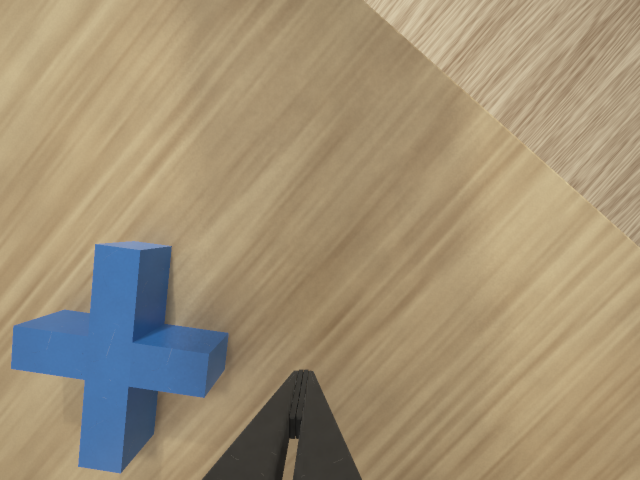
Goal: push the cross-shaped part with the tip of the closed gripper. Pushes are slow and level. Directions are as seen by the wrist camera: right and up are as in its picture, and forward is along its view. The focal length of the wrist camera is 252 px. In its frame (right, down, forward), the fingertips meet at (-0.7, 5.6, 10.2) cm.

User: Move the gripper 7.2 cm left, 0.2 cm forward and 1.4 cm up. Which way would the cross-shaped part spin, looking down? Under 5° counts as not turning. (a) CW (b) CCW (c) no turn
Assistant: b

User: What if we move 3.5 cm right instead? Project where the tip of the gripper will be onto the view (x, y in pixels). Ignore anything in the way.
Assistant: (390, 377)

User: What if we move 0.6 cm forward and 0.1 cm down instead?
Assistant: (304, 371)
